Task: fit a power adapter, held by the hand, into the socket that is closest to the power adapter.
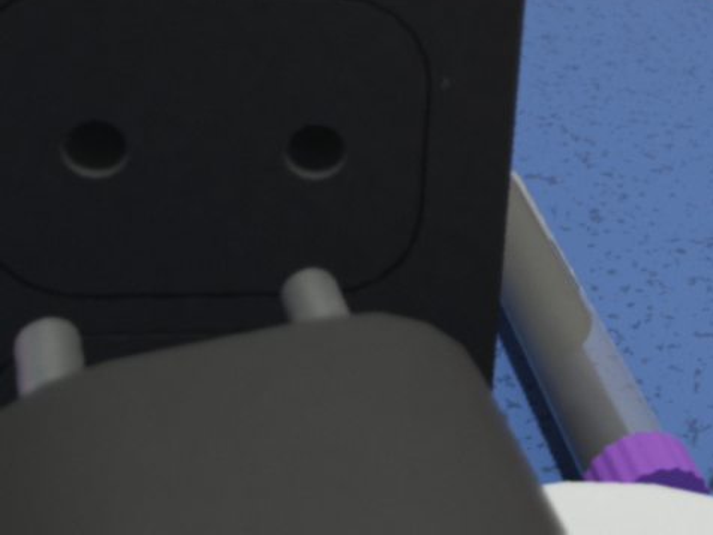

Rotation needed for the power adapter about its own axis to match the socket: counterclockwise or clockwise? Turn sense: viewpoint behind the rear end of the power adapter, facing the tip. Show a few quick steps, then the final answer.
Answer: Across its tip, its midline runs from (15, 346) to (333, 284)
Matched to the socket, that would run from (15, 339) to (333, 290)
So it's rolled about 3° counterclockwise
So: Clockwise
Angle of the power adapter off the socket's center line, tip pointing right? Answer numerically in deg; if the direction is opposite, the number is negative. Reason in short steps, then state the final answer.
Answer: Tip at (182, 313)
20 mm back along its center line: (226, 476)
If it were straight, that would be at (141, 485)
The difference has a component of 81.2 px right
At about 15.96 px/mm, that's 81.2 / 15.96 = 5.1 mm
Its rear end leans asin(5.1 / 20) = 15° that way, so its tip points left
So: -15
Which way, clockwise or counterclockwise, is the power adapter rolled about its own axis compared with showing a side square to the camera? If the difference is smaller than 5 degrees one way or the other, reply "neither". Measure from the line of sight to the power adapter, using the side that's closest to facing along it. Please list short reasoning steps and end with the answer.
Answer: Across its tip, its midline runs from (15, 346) to (333, 284)
Square to the camera, that would run from (19, 365) to (331, 265)
So it's rolled about 9° clockwise
So: Clockwise
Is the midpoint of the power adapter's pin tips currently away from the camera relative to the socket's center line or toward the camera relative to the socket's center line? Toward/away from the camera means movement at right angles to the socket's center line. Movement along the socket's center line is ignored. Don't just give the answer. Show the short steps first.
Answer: Tip at (182, 313), socket at (207, 149)
Gap along the axis ≈ 23.2 mm
Pushed straight in, it lands at (215, 172)
Its miss has a component of 21.4 px away from the camera
Scale that way ≈ 9.81 px/mm
Offset = 21.4 / 9.81 = 2.2 mm
So: Away
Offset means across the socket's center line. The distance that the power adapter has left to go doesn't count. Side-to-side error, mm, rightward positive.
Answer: 1.2 mm
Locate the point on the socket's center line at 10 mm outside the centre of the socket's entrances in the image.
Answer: (193, 203)
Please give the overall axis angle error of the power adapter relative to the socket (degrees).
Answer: 15 degrees
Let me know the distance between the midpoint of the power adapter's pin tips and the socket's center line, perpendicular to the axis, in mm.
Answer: 2.5 mm
